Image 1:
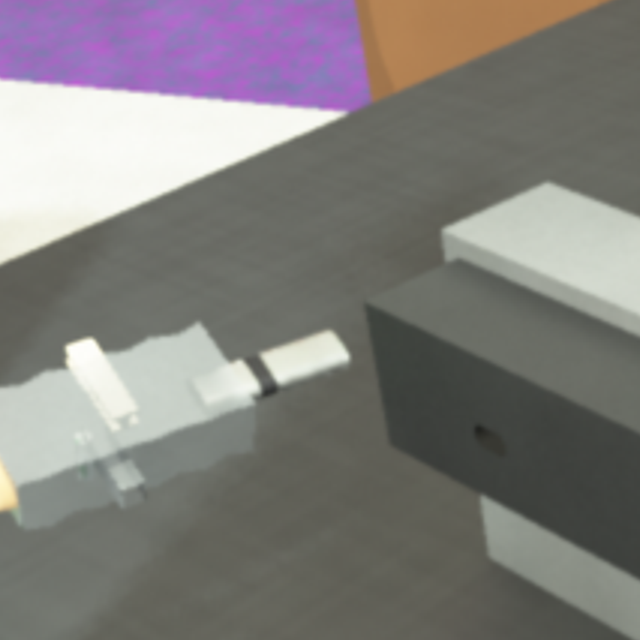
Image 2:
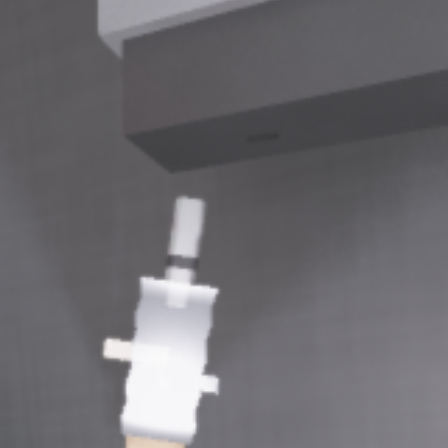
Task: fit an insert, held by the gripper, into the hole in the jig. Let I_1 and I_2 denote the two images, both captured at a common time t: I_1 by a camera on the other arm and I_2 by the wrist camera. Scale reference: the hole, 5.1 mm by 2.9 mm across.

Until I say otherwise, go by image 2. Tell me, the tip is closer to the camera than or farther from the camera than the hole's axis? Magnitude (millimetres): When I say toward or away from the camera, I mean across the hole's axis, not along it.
Closer, 12 mm
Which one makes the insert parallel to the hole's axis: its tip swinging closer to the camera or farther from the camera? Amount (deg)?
Farther, 1.6 deg
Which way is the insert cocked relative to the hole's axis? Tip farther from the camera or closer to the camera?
Closer
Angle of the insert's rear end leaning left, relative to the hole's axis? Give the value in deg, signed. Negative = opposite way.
9.0
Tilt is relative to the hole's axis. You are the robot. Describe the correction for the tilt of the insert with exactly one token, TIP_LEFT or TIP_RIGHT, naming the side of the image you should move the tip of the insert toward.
TIP_LEFT
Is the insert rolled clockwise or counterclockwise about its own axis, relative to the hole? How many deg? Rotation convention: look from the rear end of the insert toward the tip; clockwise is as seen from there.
Clockwise, 23.9 deg
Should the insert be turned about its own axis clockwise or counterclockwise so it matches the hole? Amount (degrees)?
Counterclockwise, 23.9 deg
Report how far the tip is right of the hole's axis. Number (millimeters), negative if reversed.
-10
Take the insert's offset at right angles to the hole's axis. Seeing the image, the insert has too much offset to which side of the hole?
The left
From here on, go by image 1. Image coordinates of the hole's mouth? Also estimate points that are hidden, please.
(490, 441)
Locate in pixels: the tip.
(339, 349)
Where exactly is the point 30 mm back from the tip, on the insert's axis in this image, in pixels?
(42, 451)
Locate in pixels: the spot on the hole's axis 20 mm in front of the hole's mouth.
(339, 524)
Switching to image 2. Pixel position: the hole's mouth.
(262, 137)
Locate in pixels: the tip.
(191, 200)
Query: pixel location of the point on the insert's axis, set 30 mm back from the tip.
(160, 410)
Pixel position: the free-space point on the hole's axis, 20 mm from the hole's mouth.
(260, 271)
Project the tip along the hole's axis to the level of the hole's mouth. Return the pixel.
(191, 108)
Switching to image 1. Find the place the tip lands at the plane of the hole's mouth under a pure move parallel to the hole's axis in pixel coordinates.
(435, 303)
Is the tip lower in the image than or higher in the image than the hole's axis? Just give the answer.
Higher
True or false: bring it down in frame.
True
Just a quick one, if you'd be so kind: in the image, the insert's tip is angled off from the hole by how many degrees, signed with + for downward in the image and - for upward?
+6.4°
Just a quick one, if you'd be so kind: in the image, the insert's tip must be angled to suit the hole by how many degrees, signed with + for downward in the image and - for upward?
-6.4°
